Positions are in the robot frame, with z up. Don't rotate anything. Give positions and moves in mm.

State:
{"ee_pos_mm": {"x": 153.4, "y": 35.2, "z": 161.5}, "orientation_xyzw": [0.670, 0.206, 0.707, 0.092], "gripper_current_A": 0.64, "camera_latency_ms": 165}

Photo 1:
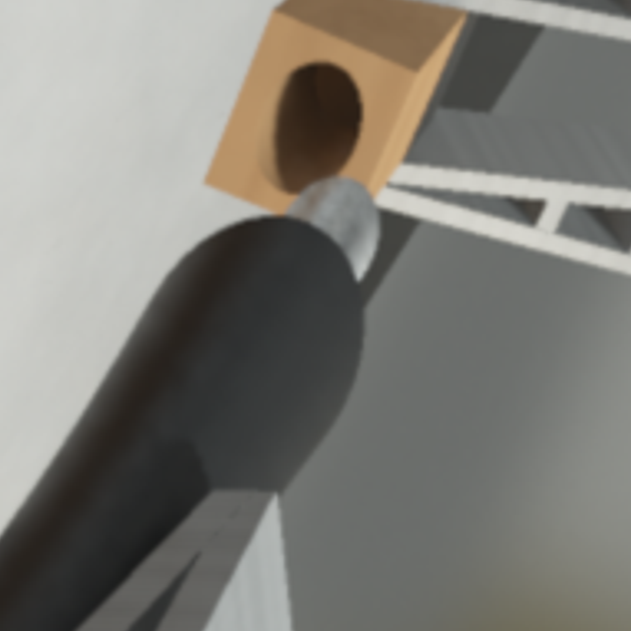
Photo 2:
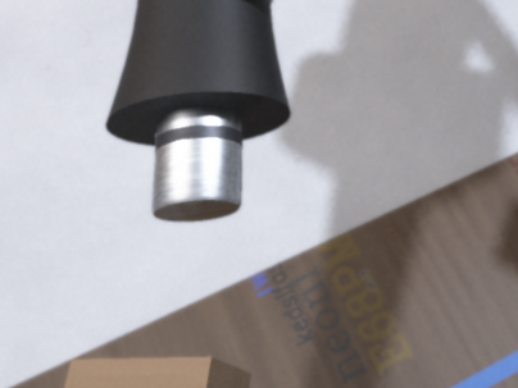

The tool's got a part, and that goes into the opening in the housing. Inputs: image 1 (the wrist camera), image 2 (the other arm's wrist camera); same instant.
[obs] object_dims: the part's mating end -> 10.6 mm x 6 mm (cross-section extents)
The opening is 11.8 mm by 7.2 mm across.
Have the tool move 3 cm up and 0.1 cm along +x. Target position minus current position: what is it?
{"x": 1.0, "y": 0.0, "z": 30.0}
